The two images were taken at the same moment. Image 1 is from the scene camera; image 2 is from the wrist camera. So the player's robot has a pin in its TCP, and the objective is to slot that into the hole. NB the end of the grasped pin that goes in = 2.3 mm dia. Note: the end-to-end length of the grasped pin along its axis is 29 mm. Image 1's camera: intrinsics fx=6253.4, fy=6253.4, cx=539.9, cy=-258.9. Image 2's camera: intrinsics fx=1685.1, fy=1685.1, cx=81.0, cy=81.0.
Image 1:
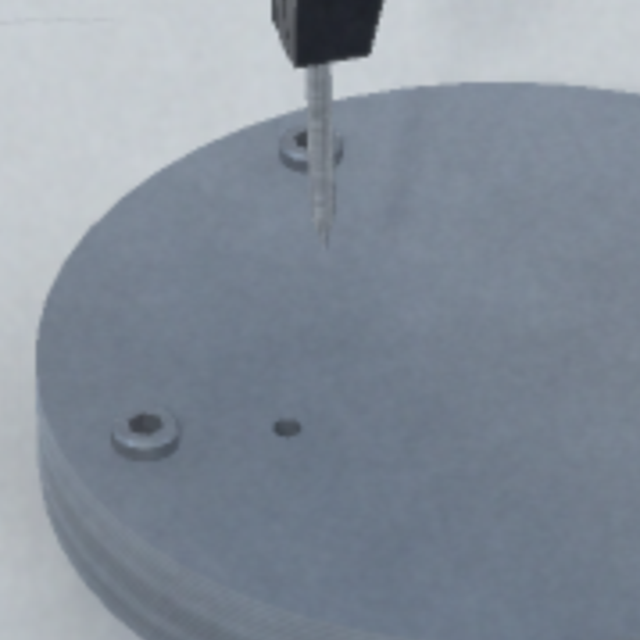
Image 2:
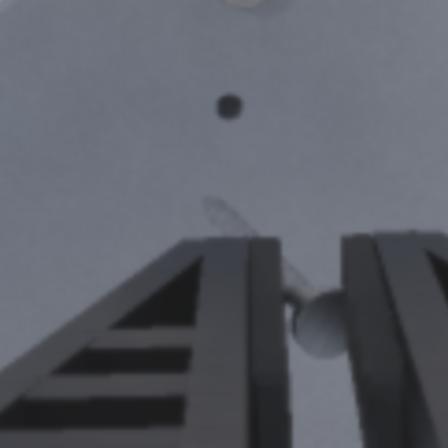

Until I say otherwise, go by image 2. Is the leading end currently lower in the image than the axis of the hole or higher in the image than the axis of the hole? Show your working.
Leading end at (203, 198), hole at (229, 107)
Gap along the axis ≈ 22.2 mm
Pushed straight in, it lands at (196, 135)
Its miss has a component of 28.2 px toward the bottom of the picture
Scale that way ≈ 9.81 px/mm
Offset = 28.2 / 9.81 = 2.9 mm
Final answer: Lower

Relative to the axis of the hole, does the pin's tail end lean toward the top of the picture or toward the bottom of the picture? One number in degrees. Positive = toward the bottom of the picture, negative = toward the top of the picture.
2

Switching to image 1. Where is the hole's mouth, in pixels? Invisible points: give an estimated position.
(287, 428)

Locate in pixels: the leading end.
(324, 247)

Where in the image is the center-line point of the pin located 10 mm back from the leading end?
(320, 142)

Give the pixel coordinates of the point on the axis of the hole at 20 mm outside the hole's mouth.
(285, 251)

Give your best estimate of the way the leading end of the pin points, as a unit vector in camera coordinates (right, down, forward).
[0.02, 0.96, 0.26]

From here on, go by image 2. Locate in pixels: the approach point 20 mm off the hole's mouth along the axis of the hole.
(240, 160)

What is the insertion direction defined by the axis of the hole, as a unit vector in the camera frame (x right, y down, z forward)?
[0.04, -0.22, 0.98]

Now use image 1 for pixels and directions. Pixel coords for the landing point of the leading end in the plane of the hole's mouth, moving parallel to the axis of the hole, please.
(325, 444)
